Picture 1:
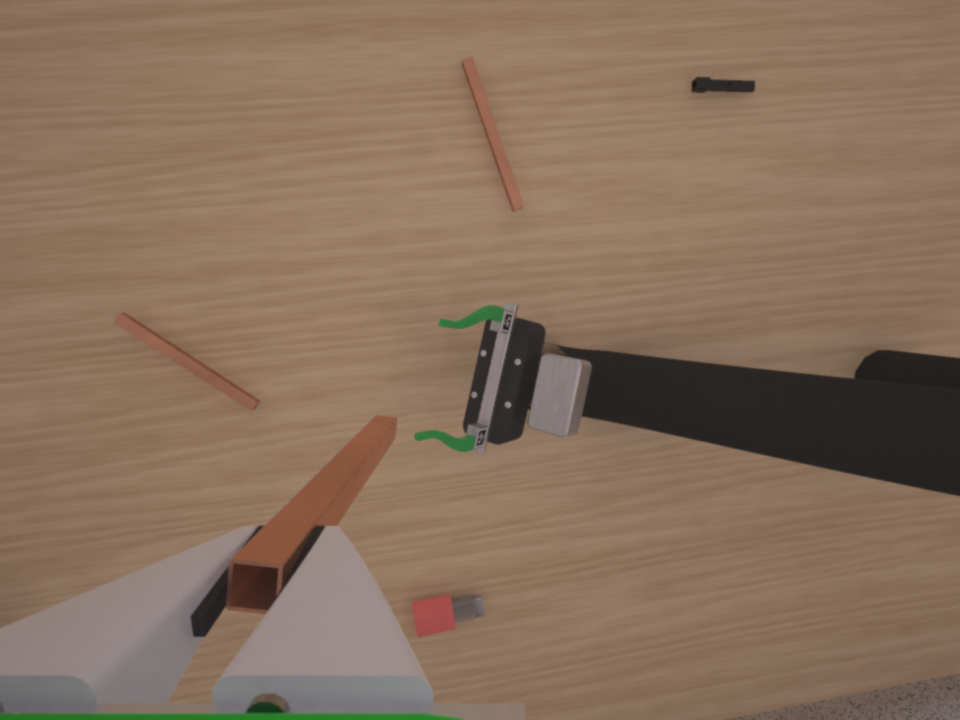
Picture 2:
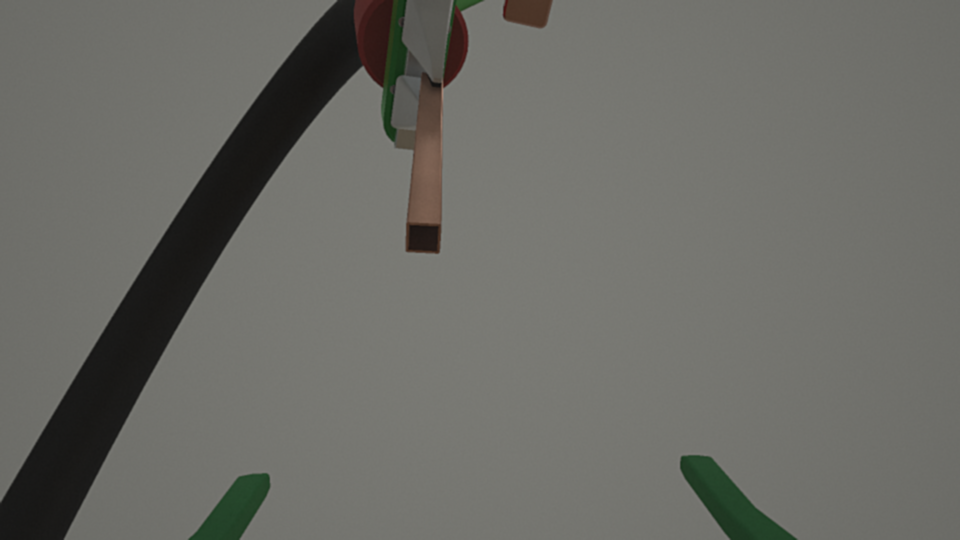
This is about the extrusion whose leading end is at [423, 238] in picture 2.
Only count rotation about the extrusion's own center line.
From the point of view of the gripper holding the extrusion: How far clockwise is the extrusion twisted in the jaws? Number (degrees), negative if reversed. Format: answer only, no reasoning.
6.3
